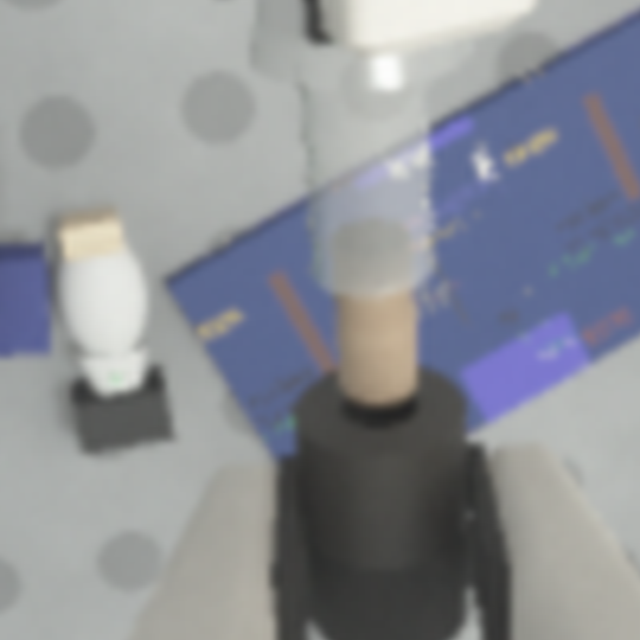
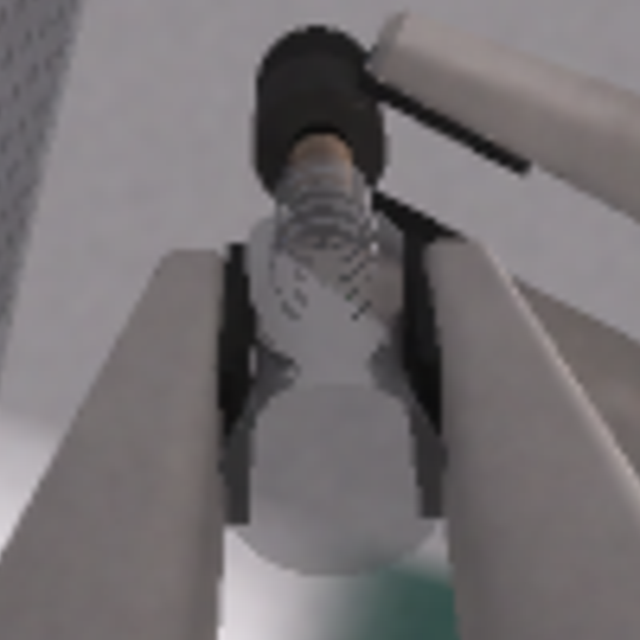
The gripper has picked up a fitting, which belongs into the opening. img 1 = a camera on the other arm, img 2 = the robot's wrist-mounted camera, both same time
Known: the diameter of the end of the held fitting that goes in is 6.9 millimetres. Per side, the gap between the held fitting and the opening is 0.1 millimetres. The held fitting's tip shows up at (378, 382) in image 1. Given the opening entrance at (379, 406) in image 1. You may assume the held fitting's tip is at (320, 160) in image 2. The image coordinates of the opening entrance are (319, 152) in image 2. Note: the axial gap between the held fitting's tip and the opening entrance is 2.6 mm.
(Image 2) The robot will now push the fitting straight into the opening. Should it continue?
Yes. It's lined up and straight, so push it straight in.
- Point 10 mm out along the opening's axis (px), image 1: (374, 309)
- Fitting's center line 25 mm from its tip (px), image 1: (364, 120)
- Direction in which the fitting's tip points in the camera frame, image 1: [0.06, 0.85, 0.52]
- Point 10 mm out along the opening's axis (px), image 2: (321, 185)
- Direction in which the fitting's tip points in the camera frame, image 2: [0.02, -0.39, 0.92]
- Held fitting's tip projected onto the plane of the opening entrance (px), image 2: (320, 152)
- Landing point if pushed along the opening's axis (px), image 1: (379, 407)
